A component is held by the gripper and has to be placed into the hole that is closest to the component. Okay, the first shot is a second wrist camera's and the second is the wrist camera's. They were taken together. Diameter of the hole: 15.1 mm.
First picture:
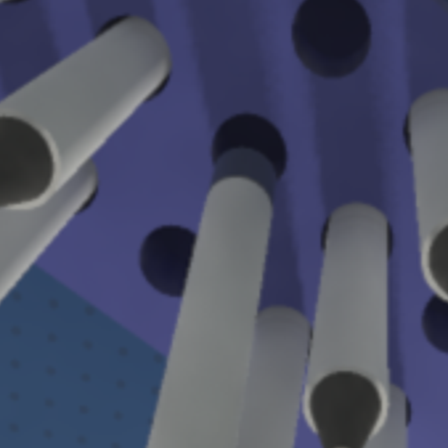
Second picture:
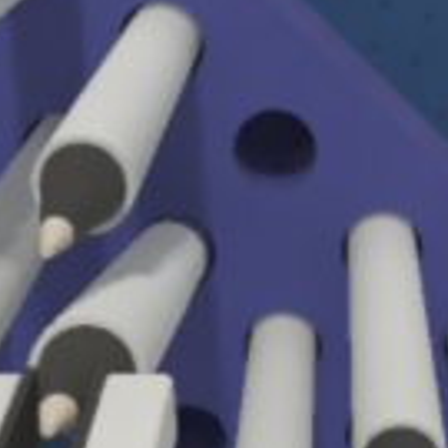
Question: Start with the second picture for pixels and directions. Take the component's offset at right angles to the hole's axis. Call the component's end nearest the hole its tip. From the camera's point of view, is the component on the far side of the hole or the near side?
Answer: The near side
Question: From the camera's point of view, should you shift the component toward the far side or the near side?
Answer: The far side
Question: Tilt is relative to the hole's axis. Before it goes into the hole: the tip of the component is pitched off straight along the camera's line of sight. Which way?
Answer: Away from the lens
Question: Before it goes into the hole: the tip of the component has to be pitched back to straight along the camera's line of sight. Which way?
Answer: Toward the lens
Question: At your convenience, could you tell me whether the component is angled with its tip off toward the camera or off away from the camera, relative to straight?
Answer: Away
